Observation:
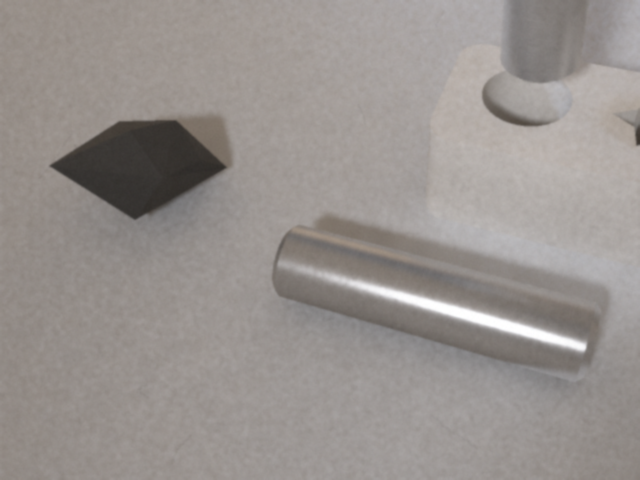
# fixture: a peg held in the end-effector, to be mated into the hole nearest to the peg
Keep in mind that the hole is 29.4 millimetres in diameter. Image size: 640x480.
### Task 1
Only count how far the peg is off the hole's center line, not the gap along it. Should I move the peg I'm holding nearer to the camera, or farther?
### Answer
I should move it farther.

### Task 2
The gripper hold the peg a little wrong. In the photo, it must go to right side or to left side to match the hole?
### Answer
Left side

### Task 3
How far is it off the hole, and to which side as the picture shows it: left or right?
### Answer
2 mm to the right

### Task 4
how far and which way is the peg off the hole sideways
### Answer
2 mm right

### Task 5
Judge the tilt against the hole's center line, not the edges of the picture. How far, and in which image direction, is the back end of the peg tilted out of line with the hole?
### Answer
3° to the left

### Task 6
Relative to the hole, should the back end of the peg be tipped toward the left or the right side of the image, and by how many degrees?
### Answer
Toward the right side, 3 degrees

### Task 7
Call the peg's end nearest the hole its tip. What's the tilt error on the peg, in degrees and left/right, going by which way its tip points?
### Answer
3° right
